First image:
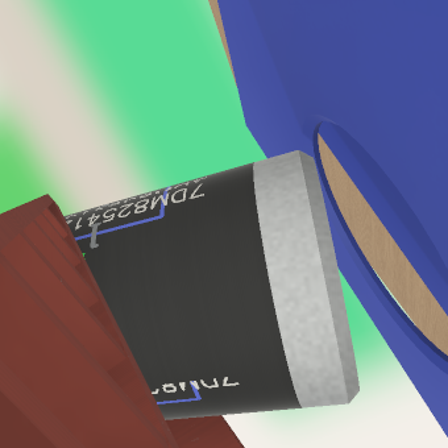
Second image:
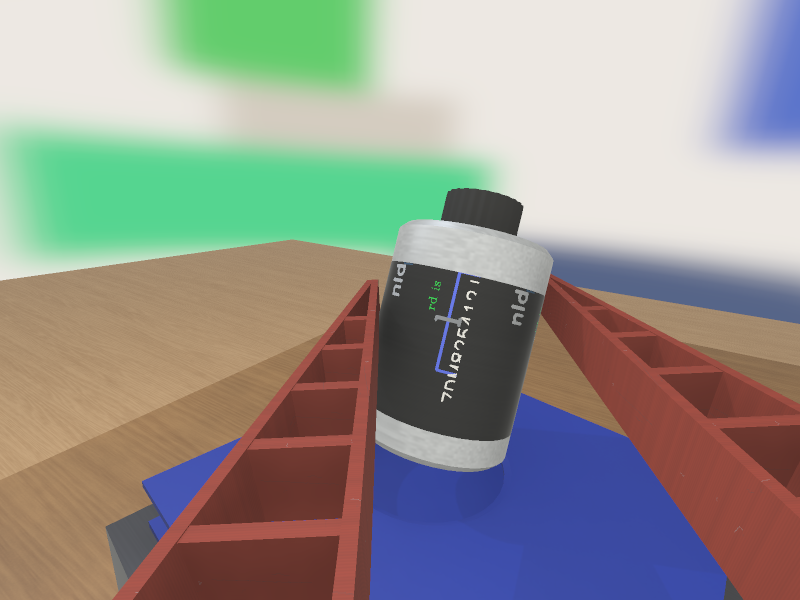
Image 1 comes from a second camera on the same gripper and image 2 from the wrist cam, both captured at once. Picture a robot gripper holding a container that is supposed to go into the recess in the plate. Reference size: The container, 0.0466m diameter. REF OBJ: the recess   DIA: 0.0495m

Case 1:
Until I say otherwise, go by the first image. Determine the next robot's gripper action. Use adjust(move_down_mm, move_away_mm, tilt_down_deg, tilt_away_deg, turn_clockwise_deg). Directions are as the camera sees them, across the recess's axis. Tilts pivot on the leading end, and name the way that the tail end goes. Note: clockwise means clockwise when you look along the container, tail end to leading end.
adjust(-0.9, 1.4, 17, -7, 0)
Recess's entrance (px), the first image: (379, 247)
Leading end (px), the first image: (335, 273)
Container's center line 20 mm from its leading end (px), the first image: (222, 294)
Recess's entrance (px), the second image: (425, 455)
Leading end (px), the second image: (427, 436)
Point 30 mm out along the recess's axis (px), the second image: (432, 371)
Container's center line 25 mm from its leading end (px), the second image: (446, 358)
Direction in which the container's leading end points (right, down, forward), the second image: [-0.23, 0.97, 0.03]
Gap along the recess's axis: 0.0084 m
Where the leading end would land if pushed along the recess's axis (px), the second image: (425, 459)
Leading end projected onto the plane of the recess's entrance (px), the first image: (383, 250)
